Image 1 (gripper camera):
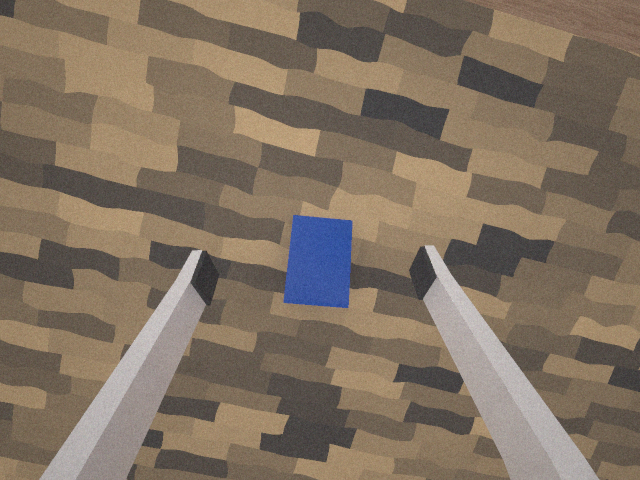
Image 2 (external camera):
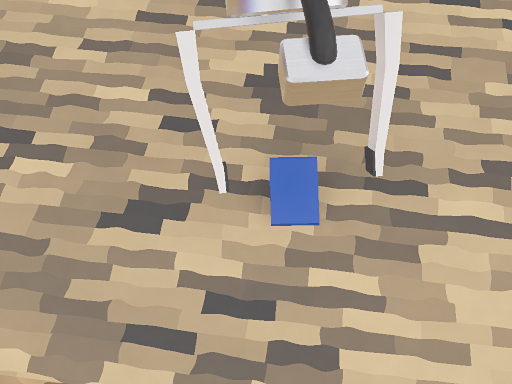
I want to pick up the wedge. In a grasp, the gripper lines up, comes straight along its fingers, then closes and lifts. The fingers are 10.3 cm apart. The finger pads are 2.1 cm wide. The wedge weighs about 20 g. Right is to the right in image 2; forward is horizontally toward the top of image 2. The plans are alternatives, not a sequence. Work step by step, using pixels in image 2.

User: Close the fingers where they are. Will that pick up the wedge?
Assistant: Open fingertips: (228, 188) and (369, 173)
Their height above the table: 2.6 cm
Way in: clear.
Between the pads: nothing. They close 0.4 cm to the side of it.
Answer: No

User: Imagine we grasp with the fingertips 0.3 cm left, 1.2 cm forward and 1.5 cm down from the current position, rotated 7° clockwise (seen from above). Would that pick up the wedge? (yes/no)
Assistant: Open fingertips: (225, 181) and (362, 180)
Their height above the table: 1.1 cm
Way in: clear.
The fingers overlap it by 1.8 cm from their tips.
Width at the pads: 3.5 cm
Once gripped, the pads press on it head-on.
Weight: about 20 g
Center of mass: (293, 187)
The pads can hold that.
Answer: yes
